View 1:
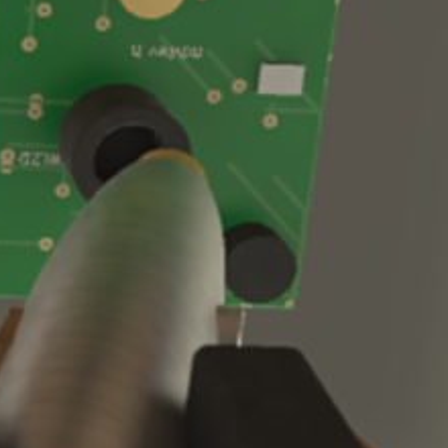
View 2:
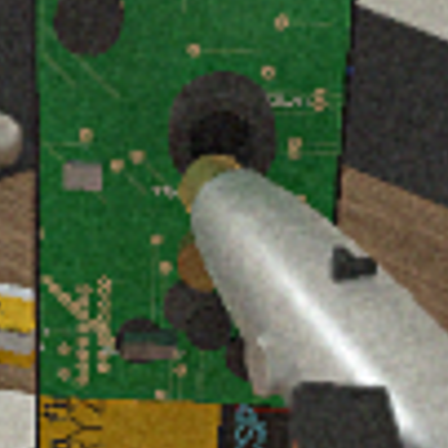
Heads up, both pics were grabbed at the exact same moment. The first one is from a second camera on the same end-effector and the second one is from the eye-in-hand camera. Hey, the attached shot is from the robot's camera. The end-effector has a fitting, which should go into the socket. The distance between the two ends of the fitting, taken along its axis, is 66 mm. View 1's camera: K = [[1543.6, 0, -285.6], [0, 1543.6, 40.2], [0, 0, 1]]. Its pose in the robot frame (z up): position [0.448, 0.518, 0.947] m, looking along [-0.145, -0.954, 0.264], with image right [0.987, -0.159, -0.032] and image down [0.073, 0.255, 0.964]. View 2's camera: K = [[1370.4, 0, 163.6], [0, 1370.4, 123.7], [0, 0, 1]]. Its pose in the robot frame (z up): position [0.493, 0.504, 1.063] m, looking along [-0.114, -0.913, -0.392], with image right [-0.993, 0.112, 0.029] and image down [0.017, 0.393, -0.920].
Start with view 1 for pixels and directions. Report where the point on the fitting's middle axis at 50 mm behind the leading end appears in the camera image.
[92, 411]

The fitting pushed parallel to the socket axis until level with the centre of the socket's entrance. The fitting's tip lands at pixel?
[146, 155]

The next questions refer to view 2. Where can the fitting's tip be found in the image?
[210, 184]

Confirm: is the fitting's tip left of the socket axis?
yes

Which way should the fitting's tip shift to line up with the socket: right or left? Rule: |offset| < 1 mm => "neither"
right

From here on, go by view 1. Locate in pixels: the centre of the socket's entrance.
[132, 162]

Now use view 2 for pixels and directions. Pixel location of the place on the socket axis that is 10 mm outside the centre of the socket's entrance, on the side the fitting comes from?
[224, 183]

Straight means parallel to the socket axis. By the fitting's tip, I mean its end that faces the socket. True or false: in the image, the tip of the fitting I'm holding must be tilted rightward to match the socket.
True

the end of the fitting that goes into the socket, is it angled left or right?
left

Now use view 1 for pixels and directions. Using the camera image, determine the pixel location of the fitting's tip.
[168, 184]

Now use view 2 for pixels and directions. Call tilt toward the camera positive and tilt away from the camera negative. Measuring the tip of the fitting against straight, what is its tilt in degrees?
+1.8°

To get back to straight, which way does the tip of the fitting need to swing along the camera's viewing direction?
Away from the camera

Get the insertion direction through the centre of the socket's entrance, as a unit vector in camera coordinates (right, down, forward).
[0.03, -0.39, 0.92]

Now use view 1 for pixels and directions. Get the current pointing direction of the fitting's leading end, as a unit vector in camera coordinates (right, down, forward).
[0.37, -0.23, 0.90]

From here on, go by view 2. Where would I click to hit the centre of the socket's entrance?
[222, 145]

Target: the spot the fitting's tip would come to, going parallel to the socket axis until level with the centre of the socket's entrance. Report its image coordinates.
[210, 151]

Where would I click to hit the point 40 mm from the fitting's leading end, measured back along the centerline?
[380, 387]

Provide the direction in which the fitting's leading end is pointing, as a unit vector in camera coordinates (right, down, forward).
[-0.32, -0.39, 0.86]

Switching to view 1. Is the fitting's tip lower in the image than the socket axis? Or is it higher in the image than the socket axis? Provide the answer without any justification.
higher

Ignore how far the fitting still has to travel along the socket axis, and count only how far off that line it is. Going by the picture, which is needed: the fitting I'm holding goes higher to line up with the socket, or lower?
lower

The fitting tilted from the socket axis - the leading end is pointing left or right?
right

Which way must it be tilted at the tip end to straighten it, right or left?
left
